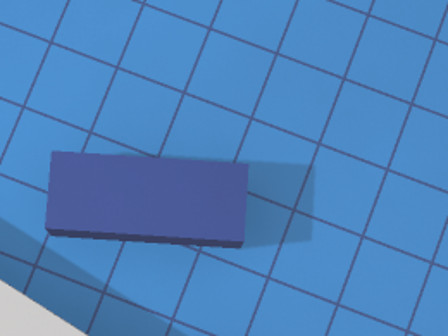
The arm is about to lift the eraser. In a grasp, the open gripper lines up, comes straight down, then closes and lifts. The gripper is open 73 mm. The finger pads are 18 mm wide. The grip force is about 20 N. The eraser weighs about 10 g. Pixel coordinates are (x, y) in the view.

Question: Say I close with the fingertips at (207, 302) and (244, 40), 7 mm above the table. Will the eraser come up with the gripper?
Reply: Yes
